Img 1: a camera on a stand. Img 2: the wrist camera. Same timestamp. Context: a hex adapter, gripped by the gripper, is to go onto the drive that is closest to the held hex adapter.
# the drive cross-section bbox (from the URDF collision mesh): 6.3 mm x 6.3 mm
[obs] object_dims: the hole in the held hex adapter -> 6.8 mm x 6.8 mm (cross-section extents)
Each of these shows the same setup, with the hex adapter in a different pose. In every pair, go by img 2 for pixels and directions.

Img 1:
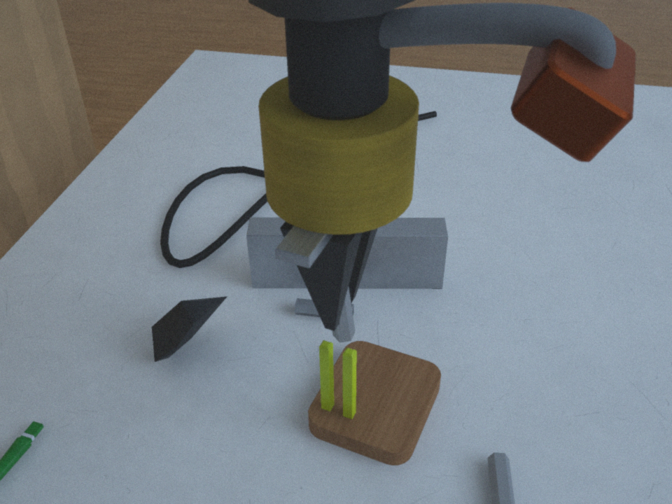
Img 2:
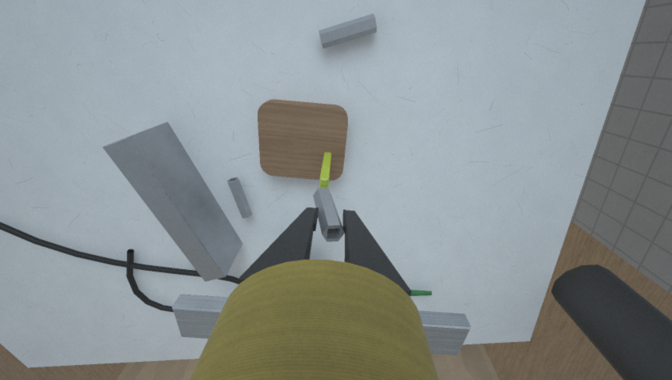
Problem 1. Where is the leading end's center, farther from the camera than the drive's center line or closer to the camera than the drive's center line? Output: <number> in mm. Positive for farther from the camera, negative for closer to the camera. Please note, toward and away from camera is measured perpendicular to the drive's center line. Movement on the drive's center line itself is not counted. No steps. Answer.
3.3
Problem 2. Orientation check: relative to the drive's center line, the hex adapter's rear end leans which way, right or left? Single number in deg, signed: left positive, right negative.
-12.1
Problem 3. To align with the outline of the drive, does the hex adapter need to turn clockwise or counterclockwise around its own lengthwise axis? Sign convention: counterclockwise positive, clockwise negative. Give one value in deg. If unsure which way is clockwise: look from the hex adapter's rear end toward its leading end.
-0.5
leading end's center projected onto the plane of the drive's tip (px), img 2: (323,186)
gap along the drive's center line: 12.5 mm

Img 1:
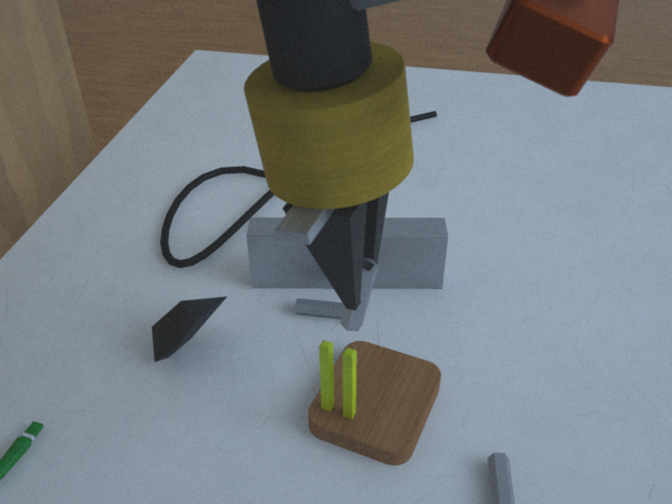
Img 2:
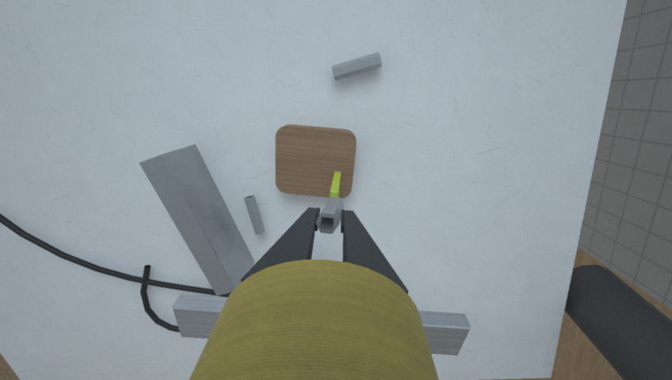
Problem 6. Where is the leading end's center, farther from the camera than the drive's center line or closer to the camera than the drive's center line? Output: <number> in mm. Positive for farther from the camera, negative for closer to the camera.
-2.3
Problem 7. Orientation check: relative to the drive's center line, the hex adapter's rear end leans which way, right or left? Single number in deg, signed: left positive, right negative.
4.1
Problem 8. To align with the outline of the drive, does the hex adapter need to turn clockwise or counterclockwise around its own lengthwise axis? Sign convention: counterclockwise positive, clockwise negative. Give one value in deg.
0.0
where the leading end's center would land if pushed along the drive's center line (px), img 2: (337,192)
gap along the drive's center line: 24.9 mm

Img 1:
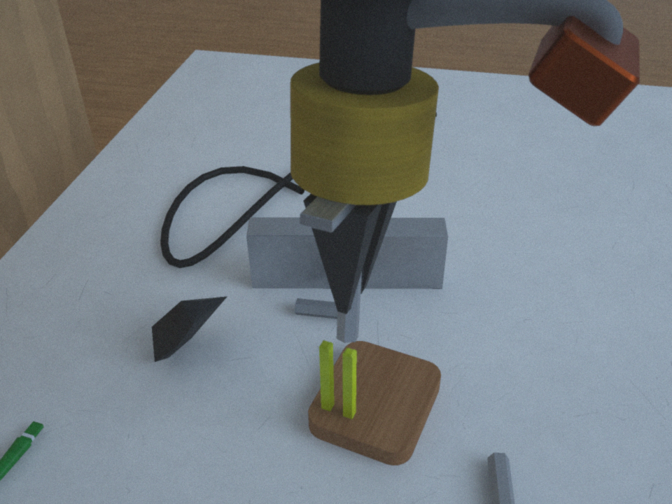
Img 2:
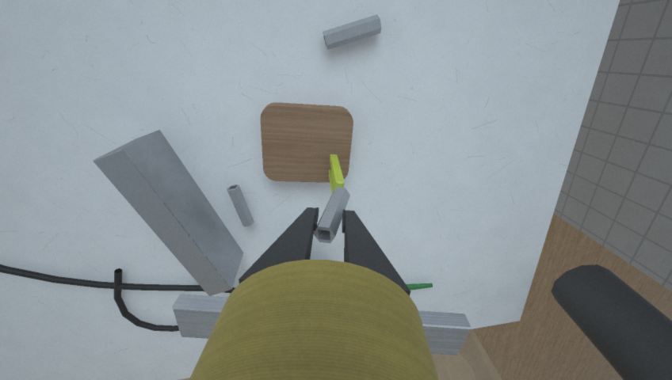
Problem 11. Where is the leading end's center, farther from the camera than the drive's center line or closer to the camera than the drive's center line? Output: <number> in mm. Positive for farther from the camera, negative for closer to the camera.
1.3
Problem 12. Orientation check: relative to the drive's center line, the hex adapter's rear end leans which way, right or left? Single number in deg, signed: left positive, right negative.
19.2
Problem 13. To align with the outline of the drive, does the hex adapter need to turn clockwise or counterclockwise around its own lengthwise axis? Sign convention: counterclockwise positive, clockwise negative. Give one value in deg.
-7.1
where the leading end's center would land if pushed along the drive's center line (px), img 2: (339,187)
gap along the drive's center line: 10.0 mm
